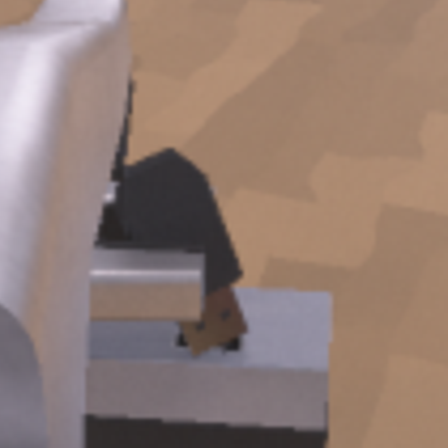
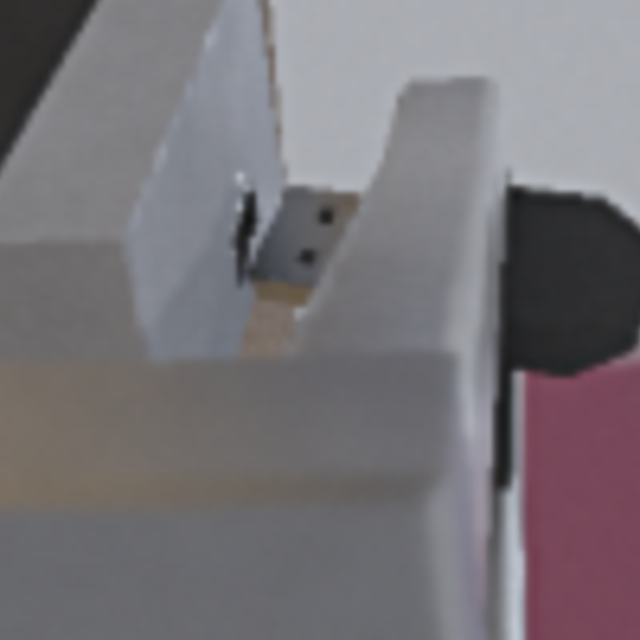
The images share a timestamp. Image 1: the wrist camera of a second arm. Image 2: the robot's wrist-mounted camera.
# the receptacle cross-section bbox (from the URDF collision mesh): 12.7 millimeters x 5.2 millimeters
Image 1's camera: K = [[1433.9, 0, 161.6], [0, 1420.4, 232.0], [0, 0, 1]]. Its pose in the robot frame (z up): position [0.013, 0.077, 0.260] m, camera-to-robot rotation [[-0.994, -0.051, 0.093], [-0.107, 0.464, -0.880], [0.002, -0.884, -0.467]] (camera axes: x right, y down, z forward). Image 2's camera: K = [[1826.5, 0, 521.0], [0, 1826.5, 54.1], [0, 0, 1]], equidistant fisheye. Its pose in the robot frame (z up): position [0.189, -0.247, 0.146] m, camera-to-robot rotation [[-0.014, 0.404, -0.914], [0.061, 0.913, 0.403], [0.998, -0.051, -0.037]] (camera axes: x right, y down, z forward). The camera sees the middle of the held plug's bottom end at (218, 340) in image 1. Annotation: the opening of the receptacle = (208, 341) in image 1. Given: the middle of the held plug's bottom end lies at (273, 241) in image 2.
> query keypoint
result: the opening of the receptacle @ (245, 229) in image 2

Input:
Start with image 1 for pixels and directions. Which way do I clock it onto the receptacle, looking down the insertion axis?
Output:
Clockwise

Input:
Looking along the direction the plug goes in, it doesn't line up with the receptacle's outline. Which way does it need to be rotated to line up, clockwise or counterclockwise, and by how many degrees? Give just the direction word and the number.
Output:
clockwise 24

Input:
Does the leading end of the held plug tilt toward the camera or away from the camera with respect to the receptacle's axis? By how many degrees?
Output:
Toward, 1°

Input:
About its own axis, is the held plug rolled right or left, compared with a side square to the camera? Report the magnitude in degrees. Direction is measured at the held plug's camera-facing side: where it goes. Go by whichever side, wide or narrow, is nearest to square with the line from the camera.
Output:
Can't tell exactly from this view: probably between 15° left and 16° right. A closer look or another angle would help.

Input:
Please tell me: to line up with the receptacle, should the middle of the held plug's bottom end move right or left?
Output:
Left

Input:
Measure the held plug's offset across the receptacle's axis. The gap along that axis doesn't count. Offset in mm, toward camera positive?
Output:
2.9 mm

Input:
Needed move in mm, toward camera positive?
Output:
-2.9 mm

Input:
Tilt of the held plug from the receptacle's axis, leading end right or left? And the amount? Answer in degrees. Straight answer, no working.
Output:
Right, 20°

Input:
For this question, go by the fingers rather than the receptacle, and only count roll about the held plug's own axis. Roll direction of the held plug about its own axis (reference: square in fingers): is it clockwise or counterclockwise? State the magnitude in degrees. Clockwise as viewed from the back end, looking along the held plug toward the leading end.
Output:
Counterclockwise, 24°
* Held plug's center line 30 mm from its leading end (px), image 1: (166, 208)
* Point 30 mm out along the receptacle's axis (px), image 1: (211, 205)
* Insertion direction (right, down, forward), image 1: [0.00, 0.88, 0.47]
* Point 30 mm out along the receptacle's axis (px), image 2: (542, 216)
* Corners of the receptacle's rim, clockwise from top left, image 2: (251, 178), (257, 221), (240, 283), (233, 238)
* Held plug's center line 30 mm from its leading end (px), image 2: (548, 281)
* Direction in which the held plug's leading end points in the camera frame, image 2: [-0.93, -0.09, 0.34]
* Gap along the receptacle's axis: 2.2 mm
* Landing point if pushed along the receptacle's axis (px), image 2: (252, 242)
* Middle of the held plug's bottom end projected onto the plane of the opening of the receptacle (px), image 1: (218, 349)

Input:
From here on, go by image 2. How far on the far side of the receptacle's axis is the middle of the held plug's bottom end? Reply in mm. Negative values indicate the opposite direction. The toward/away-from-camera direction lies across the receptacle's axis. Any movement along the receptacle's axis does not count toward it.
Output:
3.2

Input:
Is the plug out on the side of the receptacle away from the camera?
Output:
Yes
